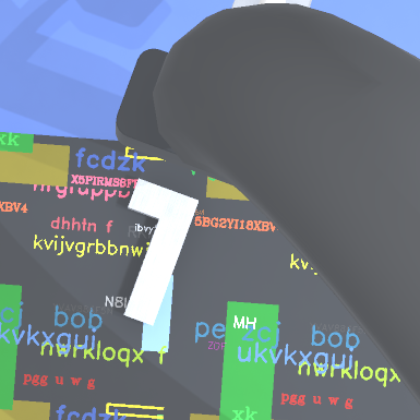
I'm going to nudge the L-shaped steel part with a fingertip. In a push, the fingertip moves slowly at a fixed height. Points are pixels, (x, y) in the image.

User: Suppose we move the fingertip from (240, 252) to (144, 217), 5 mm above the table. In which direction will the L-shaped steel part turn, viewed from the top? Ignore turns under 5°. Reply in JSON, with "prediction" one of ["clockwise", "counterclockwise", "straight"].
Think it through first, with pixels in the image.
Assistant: In the image, it goes mostly left.
The center of mass is at (158, 246).
The push's line passes above the center of mass.
Pushing left, above the center of mass, turns it counterclockwise.
Answer: {"prediction": "counterclockwise"}
